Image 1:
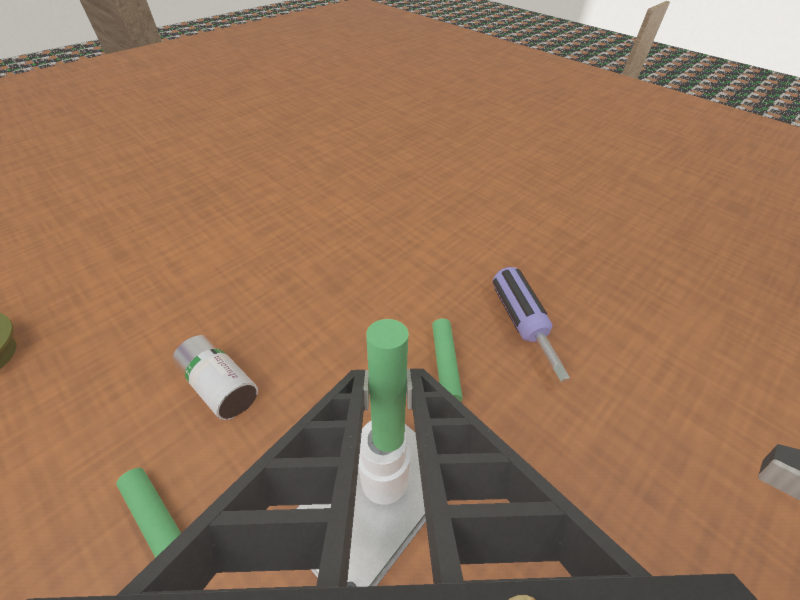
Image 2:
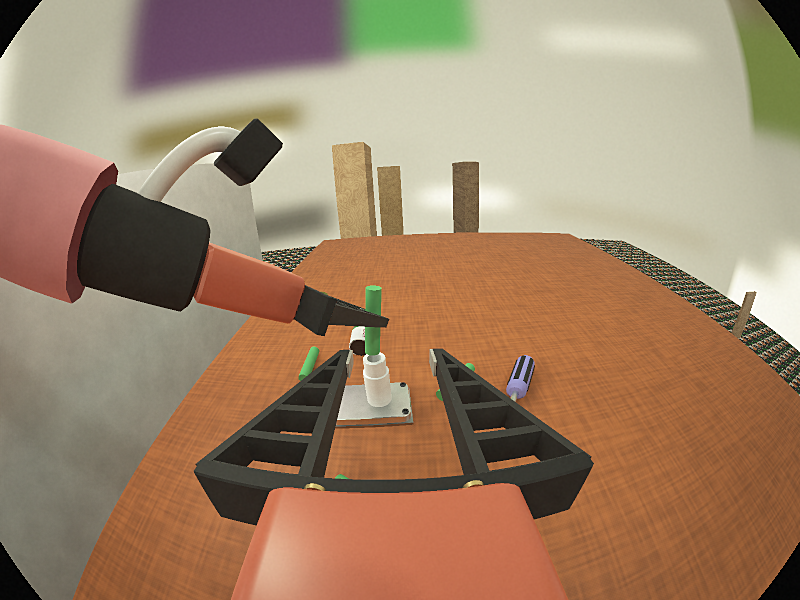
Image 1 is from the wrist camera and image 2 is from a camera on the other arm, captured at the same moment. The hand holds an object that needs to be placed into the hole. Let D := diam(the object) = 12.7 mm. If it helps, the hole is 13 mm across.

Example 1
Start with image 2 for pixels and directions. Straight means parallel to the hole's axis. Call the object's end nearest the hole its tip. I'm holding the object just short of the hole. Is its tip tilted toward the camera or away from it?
Toward the camera.
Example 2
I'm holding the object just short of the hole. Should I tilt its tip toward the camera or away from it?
Away from the camera.
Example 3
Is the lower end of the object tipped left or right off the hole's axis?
Left
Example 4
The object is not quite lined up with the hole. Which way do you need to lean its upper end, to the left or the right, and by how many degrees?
To the left, 7°
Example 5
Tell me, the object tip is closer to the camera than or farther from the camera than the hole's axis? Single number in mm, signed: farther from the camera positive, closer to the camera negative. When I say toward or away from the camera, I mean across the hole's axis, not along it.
-3.5
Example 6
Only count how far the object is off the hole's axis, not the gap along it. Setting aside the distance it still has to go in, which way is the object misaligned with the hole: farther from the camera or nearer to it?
Nearer
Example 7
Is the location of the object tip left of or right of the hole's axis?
Left
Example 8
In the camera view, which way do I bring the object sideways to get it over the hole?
To the right
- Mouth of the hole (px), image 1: (382, 439)
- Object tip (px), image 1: (388, 436)
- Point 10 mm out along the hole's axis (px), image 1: (382, 429)
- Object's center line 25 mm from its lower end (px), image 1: (388, 398)
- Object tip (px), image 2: (372, 351)
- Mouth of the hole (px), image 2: (374, 357)
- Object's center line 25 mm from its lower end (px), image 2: (372, 325)
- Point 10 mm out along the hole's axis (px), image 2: (372, 348)
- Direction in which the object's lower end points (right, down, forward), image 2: [-0.05, 0.94, 0.33]
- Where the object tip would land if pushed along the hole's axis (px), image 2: (373, 360)
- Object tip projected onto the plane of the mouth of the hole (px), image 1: (388, 445)
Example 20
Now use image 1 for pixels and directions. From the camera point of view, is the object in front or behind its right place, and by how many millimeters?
In front, 2.8 mm
